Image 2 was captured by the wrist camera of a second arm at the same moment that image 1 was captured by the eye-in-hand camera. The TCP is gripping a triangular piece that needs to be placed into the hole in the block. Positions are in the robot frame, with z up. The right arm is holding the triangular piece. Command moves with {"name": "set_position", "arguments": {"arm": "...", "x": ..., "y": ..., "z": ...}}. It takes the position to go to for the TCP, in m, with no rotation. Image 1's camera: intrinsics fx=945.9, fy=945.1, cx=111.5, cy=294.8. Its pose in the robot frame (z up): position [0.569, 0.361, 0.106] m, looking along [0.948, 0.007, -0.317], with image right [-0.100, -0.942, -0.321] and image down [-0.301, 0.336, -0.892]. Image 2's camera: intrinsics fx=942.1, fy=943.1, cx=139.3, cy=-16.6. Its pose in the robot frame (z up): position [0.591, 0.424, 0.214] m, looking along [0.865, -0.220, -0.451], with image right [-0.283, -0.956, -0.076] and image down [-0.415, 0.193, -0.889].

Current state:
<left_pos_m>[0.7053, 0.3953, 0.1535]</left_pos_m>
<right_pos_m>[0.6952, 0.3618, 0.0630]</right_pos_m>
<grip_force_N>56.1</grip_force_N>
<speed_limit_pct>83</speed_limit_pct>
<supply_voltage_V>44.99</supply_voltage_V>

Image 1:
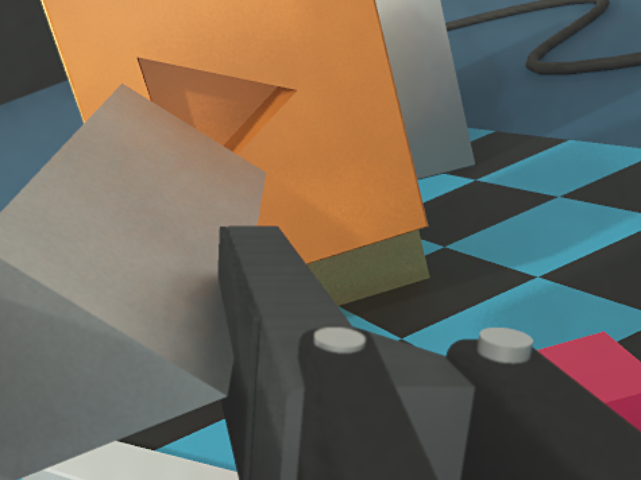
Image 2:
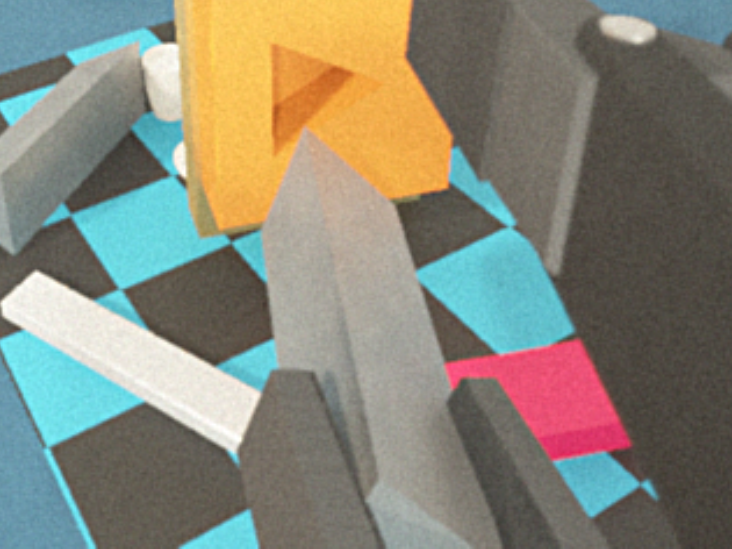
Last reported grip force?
56.1 N
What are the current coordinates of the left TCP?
[0.7053, 0.3953, 0.1535]
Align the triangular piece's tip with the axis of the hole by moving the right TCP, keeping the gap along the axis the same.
{"name": "set_position", "arguments": {"arm": "right", "x": 0.6939, "y": 0.3509, "z": 0.0625}}
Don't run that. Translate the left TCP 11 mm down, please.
{"name": "set_position", "arguments": {"arm": "left", "x": 0.7053, "y": 0.3953, "z": 0.1425}}
